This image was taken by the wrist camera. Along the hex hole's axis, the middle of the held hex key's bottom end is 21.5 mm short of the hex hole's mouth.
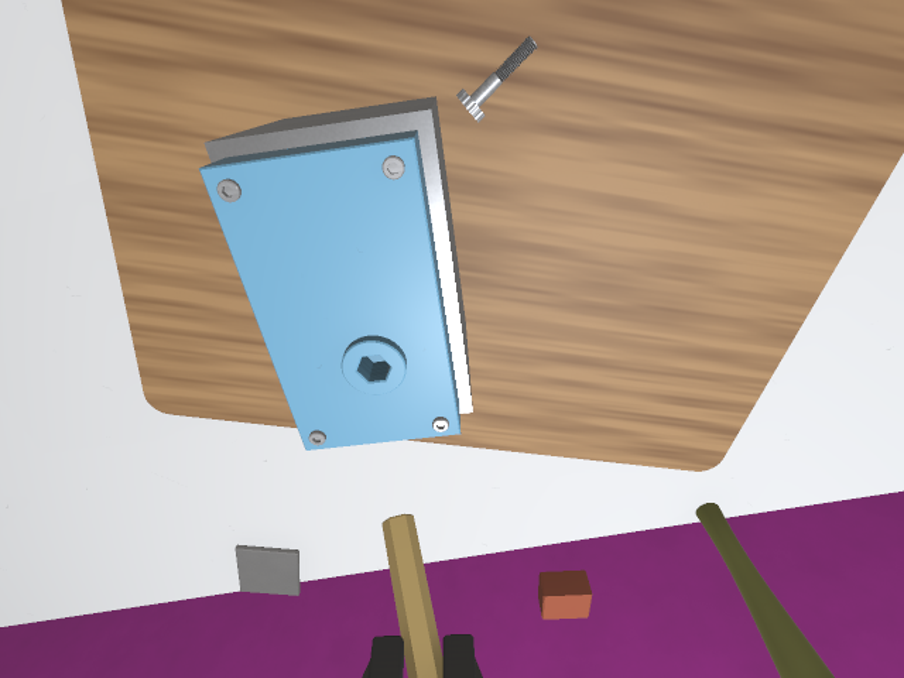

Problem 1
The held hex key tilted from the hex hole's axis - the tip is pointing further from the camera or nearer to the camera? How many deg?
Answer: nearer, 28°
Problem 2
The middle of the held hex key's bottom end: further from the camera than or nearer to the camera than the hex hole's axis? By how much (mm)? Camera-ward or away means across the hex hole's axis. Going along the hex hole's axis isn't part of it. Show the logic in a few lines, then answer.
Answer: Tip at (397, 517), hex hole at (373, 369)
Gap along the axis ≈ 21.5 mm
Pushed straight in, it lands at (403, 460)
Its miss has a component of 85.7 px further from the camera
Scale that way ≈ 2.68 px/mm
Offset = 85.7 / 2.68 = 32.0 mm
Answer: further, 32.0 mm
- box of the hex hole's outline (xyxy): [357, 355, 389, 382]
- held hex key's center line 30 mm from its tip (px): (421, 646)
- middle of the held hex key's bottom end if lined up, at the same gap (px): (361, 419)
